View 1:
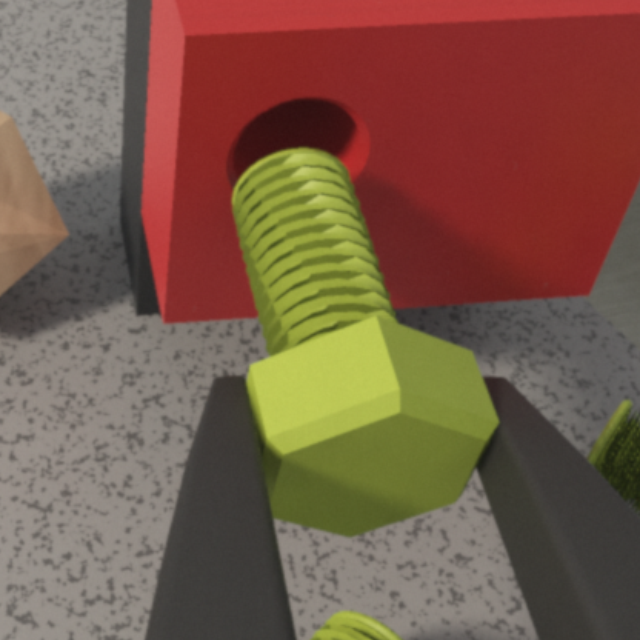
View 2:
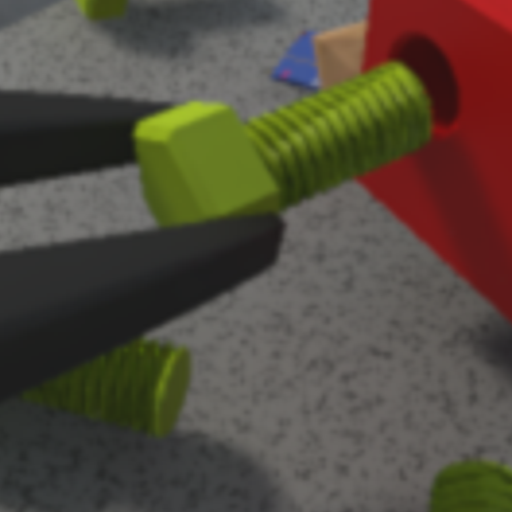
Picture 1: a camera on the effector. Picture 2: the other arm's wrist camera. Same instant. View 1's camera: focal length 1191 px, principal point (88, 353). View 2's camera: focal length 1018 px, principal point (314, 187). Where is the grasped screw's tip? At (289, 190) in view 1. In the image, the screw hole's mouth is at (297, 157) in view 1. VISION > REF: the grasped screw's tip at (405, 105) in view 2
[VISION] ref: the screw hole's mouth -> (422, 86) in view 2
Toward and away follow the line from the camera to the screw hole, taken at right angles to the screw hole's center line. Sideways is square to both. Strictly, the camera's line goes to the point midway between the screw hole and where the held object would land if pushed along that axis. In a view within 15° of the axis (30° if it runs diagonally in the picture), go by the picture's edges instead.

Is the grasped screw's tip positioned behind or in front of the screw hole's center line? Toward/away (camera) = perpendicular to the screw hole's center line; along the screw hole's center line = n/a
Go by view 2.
behind

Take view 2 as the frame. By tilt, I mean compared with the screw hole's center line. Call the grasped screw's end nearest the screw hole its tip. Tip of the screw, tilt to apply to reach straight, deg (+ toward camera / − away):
-3°

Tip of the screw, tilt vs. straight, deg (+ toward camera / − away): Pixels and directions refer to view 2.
3°

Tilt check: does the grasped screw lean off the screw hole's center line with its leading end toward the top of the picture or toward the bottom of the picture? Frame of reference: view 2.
up

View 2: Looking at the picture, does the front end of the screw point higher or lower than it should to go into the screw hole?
higher
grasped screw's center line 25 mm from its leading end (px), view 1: (322, 304)
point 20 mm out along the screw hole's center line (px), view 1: (326, 238)
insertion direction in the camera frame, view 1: [-0.10, -0.73, 0.67]
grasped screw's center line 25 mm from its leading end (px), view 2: (309, 147)
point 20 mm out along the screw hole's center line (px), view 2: (345, 113)
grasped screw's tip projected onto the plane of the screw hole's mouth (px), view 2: (415, 102)
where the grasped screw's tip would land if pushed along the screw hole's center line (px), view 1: (286, 180)
